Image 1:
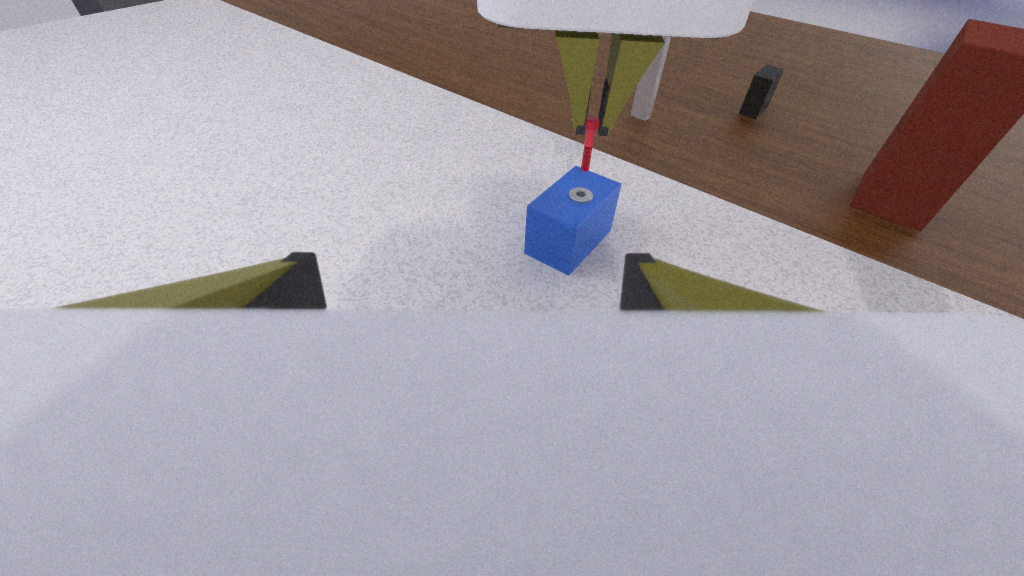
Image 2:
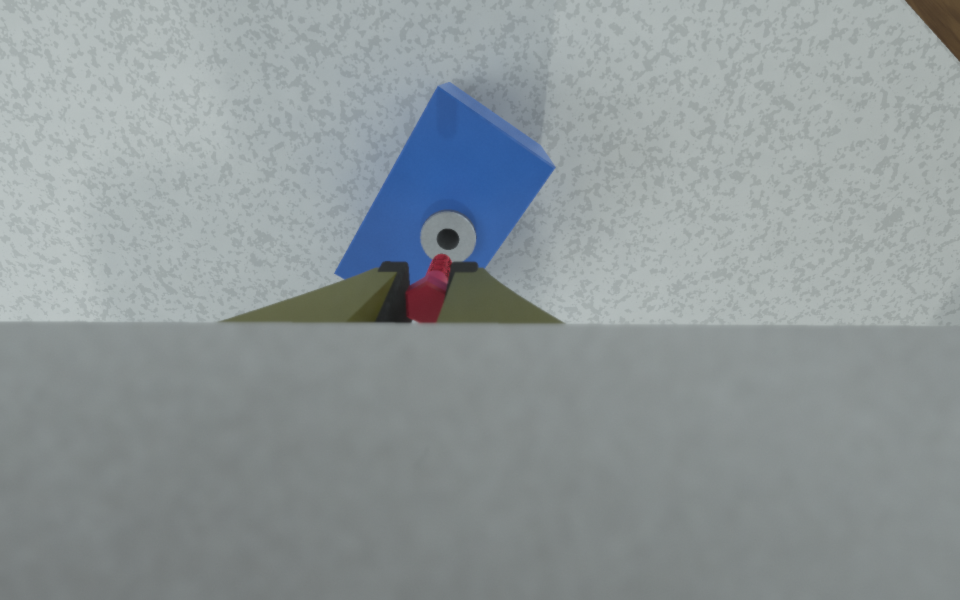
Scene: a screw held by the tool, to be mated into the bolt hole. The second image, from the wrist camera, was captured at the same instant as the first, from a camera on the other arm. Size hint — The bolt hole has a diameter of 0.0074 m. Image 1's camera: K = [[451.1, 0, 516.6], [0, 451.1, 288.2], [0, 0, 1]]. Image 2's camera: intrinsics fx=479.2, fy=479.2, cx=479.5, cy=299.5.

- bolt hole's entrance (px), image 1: (581, 194)
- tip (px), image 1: (584, 170)
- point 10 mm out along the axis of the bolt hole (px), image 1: (582, 182)
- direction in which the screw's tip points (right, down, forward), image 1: [-0.05, 0.77, 0.63]
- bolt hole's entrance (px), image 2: (447, 239)
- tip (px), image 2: (441, 263)
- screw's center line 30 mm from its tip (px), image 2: (430, 296)
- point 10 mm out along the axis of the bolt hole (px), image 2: (445, 249)
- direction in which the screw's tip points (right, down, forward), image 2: [0.01, -0.32, 0.95]
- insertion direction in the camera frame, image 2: [0.02, -0.43, 0.90]
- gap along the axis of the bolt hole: 21 mm
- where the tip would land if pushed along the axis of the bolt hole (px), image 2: (447, 240)
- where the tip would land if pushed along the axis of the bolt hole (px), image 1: (580, 194)
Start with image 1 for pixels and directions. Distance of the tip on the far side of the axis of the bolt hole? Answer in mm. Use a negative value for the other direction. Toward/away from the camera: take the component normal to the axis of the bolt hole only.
0
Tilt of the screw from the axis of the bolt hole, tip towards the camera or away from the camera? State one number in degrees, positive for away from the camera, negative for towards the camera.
-7
